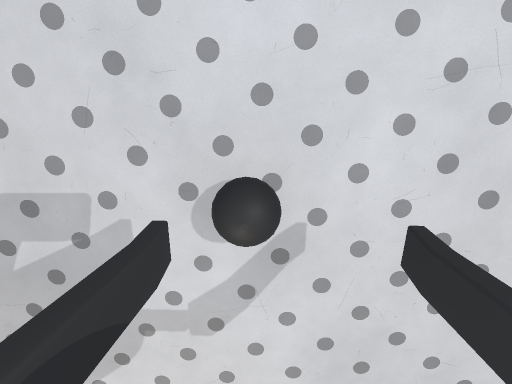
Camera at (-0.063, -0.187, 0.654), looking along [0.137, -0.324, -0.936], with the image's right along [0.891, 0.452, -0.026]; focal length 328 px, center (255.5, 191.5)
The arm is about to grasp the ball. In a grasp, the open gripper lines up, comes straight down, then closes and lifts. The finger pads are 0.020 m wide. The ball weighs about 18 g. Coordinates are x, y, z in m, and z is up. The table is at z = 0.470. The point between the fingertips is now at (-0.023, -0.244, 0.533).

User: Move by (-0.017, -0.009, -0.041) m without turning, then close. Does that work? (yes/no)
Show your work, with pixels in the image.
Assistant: Open fingertips: (154, 204) and (336, 208)
Their height above the table: 0.022 m
Way in: clear.
The fingers overlap it by 0.016 m from their tips.
Width at the pads: 0.037 m
Once gripped, the pads press on it about 10° from head-on.
Weight: about 18 g
Center of mass: (246, 211), 0.005 m horizontally from the middle of where it's gripped
The pads can hold that.
Answer: yes
